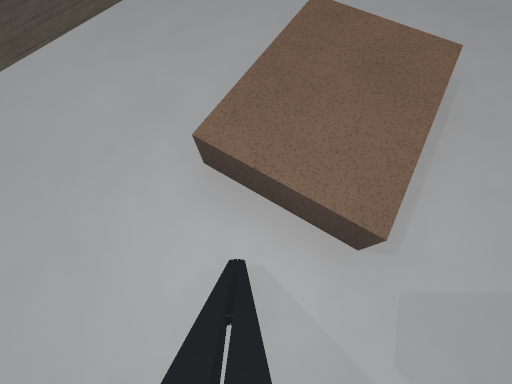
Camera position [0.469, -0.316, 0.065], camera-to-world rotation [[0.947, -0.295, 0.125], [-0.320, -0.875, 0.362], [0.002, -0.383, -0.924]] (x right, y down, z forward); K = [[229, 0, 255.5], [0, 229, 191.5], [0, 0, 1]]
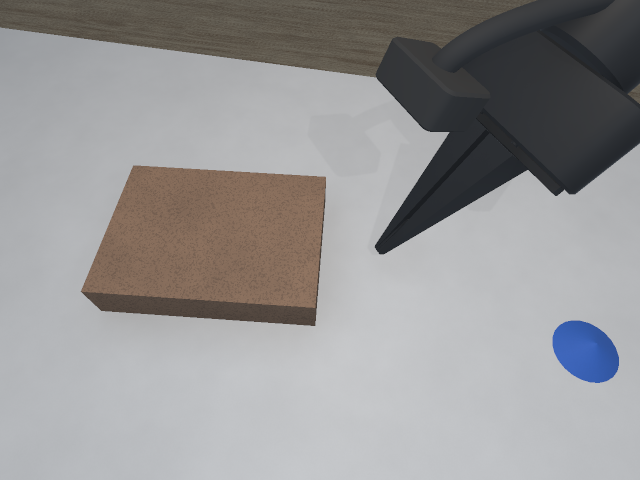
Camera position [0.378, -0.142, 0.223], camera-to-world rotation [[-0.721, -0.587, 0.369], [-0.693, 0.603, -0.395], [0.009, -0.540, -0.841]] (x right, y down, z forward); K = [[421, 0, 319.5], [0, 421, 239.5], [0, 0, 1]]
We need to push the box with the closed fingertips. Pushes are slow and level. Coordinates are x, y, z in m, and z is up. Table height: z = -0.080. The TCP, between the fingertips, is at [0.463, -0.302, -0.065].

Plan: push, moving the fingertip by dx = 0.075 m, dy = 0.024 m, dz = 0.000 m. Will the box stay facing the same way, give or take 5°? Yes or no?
No

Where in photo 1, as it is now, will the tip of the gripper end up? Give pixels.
[341, 185]

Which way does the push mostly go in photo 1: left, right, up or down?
right

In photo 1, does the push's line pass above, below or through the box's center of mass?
Below it

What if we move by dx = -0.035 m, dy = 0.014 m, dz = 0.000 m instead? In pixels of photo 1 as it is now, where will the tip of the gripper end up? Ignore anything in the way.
[167, 258]

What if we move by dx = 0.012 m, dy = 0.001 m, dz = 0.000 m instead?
[257, 253]

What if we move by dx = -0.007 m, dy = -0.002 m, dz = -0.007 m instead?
[227, 272]

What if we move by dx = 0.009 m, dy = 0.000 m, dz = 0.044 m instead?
[251, 243]
